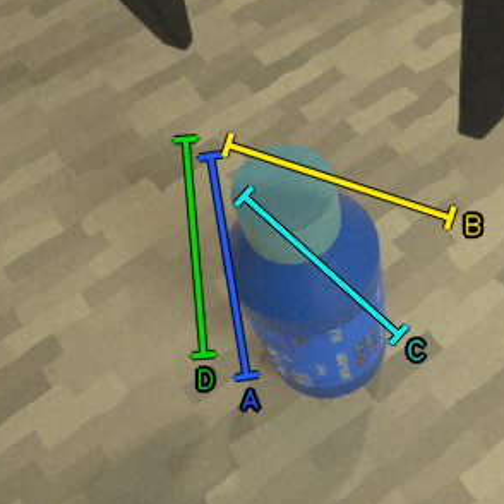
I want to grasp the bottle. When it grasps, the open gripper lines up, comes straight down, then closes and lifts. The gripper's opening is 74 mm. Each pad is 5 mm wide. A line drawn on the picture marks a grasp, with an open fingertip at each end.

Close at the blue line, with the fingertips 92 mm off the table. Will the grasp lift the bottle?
No
